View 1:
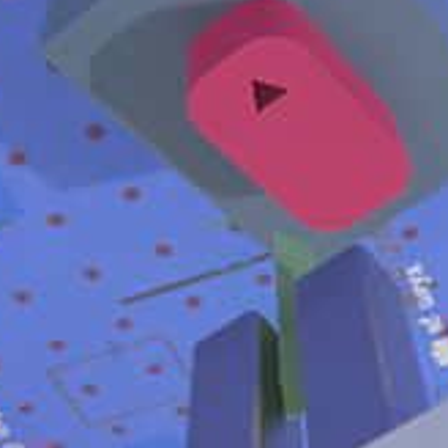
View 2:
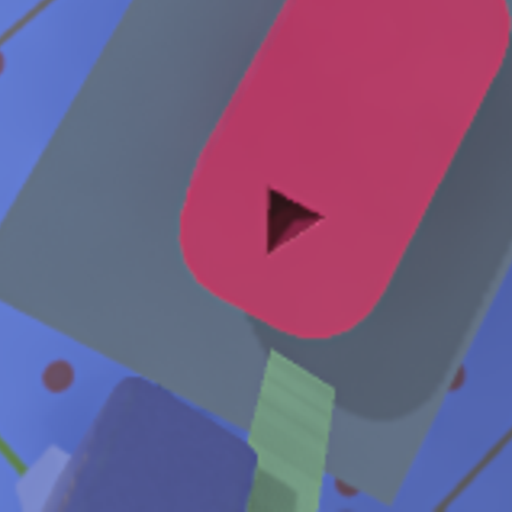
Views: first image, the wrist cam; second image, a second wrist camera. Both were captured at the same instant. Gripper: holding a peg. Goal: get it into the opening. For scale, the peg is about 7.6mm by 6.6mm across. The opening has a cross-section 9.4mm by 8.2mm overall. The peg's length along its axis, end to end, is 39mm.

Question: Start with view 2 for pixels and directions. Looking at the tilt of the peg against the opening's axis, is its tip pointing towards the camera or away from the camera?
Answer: Towards
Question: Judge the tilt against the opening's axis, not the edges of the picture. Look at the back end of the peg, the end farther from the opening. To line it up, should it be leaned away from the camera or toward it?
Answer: Toward it
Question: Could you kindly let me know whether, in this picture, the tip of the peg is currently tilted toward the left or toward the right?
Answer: The tip is tilted toward the right.
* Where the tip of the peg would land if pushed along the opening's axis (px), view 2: (289, 221)
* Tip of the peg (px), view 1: (287, 246)
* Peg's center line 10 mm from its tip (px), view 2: (277, 456)
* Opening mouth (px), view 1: (266, 95)
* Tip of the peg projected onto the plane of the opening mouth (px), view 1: (264, 96)
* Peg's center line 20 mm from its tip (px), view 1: (292, 315)
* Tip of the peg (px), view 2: (291, 387)
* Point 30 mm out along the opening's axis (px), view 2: (287, 305)
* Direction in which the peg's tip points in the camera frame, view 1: [0.00, -0.40, 0.92]
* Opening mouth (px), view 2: (286, 220)
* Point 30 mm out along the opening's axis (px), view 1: (279, 178)
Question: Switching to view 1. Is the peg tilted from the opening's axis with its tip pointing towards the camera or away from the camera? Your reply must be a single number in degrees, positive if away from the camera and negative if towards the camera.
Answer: 10
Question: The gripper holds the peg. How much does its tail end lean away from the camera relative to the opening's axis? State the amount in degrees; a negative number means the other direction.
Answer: -10
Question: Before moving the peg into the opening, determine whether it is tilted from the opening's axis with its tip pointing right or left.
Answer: Right
